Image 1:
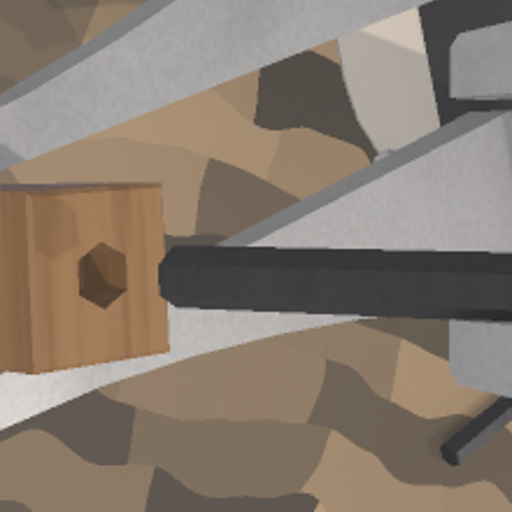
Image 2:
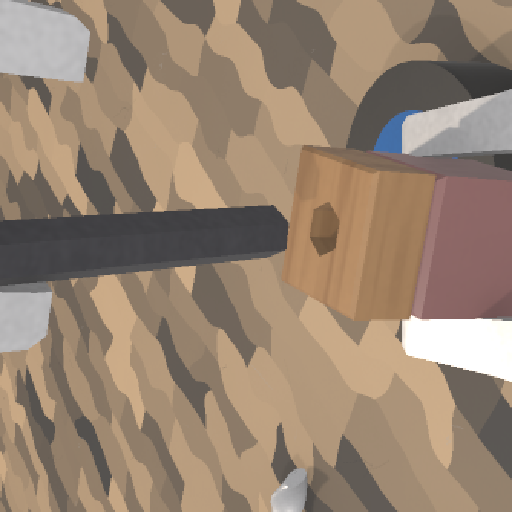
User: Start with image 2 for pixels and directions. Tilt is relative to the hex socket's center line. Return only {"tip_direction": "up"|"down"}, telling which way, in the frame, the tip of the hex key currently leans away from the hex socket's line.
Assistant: {"tip_direction": "up"}
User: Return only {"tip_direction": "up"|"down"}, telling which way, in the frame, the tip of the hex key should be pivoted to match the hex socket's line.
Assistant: {"tip_direction": "down"}
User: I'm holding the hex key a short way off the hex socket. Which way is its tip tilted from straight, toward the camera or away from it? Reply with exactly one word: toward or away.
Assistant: away
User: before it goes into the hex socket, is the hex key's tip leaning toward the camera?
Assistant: no
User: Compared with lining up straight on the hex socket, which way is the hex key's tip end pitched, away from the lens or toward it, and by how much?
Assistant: Away from the lens, 16°
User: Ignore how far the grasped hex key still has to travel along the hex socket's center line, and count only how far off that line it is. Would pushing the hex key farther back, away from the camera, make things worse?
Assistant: No
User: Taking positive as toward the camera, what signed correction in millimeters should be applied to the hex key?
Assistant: -2 mm
